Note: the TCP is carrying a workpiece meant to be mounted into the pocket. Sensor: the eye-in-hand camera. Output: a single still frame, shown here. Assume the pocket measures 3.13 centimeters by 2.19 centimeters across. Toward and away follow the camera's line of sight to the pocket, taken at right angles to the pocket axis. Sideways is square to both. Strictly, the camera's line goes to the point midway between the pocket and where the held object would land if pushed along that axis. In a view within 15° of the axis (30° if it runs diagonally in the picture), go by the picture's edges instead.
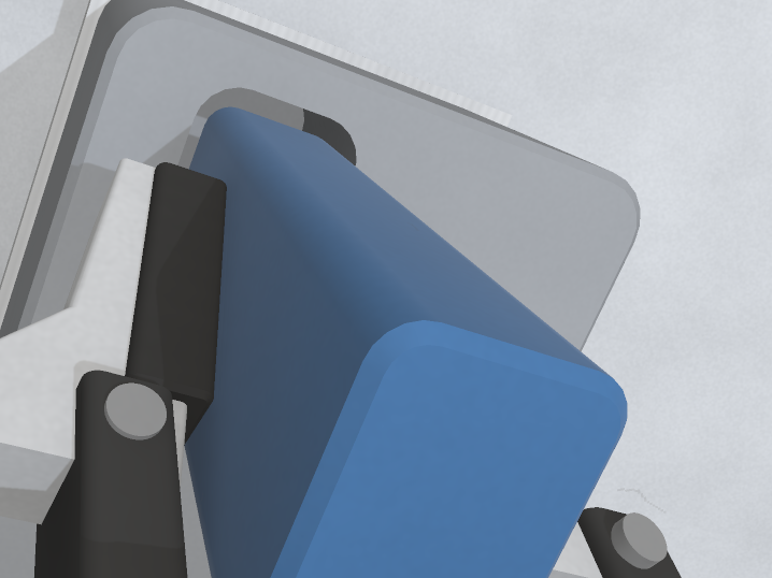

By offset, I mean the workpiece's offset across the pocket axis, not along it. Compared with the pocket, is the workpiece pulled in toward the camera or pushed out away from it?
Pulled in

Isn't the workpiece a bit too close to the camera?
Yes

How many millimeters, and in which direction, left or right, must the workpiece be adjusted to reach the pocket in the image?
0.9 mm, right

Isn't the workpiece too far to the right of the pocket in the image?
No

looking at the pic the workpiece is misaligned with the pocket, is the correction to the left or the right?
to the right
